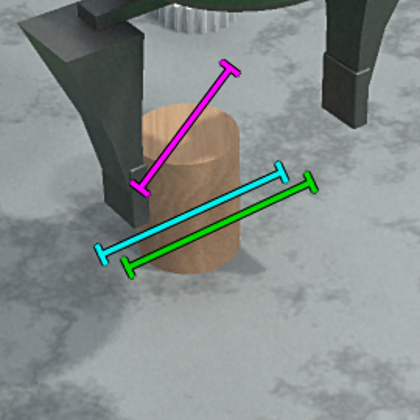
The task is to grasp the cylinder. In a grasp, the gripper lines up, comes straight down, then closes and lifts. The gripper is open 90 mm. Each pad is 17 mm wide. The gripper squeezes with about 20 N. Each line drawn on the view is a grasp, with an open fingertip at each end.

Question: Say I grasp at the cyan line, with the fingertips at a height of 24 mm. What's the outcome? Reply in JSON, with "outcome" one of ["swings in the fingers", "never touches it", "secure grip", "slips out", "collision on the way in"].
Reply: {"outcome": "secure grip"}
